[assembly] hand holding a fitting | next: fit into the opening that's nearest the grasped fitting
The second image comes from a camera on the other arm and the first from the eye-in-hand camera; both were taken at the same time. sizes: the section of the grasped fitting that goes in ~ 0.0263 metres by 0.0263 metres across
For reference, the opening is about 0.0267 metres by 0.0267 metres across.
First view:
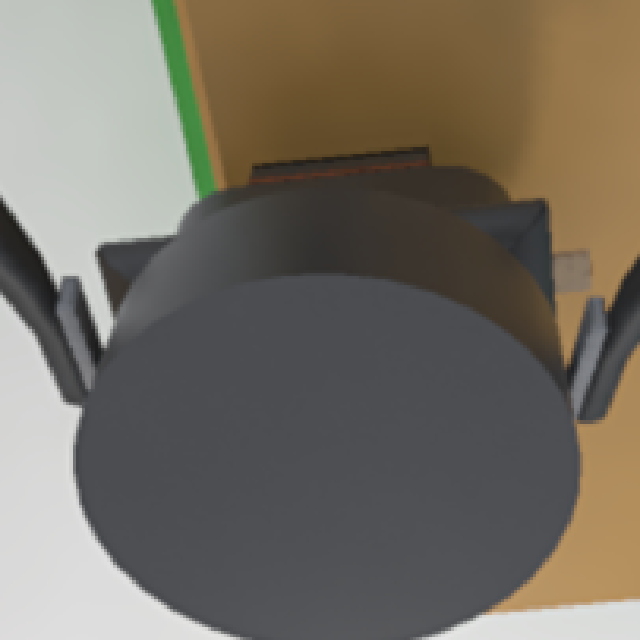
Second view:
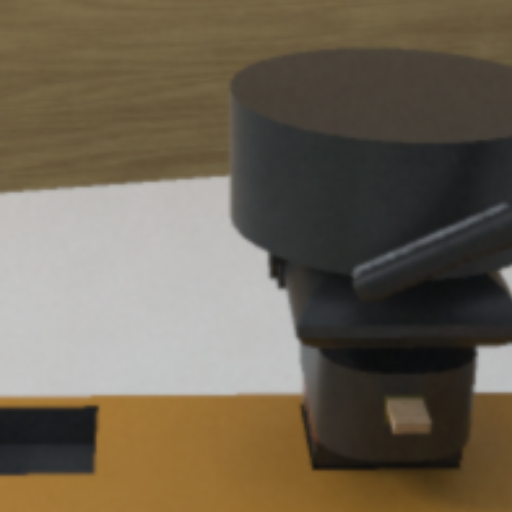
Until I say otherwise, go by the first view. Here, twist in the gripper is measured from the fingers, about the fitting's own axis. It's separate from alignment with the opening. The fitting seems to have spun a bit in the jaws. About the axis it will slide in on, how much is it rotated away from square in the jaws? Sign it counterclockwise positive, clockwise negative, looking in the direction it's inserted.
9°

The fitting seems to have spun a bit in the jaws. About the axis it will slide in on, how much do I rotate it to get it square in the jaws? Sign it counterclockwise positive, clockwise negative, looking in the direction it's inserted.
-9°
